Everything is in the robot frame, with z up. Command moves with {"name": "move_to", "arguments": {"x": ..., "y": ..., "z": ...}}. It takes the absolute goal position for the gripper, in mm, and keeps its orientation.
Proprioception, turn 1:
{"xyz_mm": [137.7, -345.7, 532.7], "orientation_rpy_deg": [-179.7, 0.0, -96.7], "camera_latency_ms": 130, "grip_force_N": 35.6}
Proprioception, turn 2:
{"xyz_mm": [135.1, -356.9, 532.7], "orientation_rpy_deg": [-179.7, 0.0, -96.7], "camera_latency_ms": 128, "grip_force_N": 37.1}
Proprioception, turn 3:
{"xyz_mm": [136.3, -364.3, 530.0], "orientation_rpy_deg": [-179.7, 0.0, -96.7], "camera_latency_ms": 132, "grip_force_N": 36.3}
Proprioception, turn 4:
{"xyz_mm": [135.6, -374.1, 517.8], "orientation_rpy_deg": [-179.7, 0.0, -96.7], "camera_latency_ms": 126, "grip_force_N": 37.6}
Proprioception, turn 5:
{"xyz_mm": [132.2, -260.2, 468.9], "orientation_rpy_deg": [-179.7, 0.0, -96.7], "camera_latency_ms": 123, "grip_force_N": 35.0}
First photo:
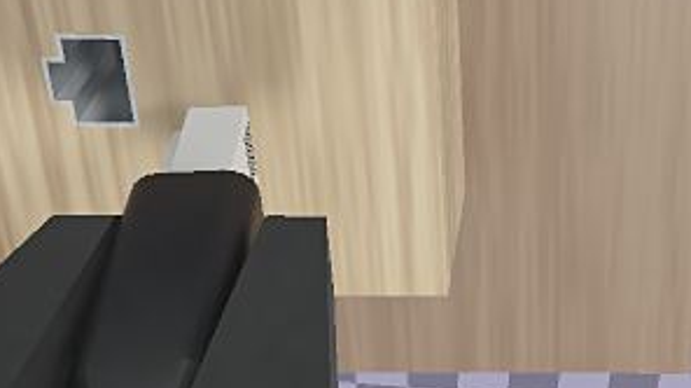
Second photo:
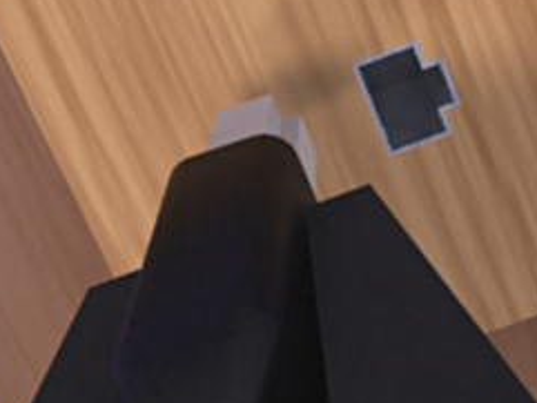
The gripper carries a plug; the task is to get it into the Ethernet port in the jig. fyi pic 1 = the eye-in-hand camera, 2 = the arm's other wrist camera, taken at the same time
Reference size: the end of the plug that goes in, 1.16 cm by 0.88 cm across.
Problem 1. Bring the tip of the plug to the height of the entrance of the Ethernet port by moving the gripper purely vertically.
{"name": "move_to", "arguments": {"x": 132.2, "y": -260.2, "z": 461.8}}
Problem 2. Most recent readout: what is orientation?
[-179.7, 0.0, -96.7]
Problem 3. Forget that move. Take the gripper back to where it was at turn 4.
{"name": "move_to", "arguments": {"x": 135.6, "y": -374.1, "z": 517.8}}
